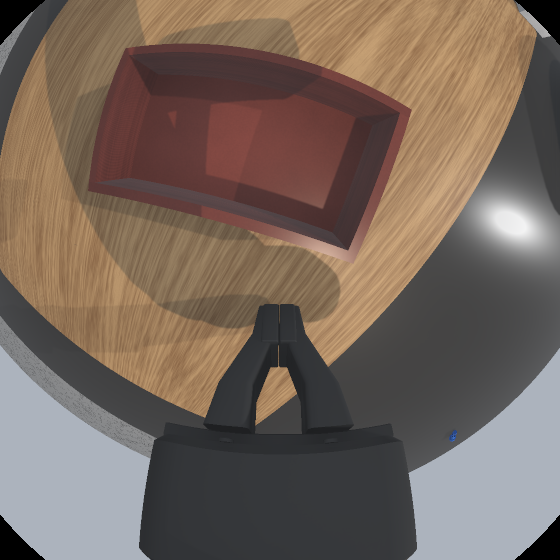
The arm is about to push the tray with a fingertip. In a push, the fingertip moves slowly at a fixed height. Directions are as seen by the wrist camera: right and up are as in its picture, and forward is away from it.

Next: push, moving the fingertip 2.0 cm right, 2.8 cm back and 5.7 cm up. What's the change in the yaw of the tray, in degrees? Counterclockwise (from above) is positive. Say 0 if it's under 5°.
22

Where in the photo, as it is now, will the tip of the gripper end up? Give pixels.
(326, 195)

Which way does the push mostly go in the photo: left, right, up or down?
up

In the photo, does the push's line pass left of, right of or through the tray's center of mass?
Right of it
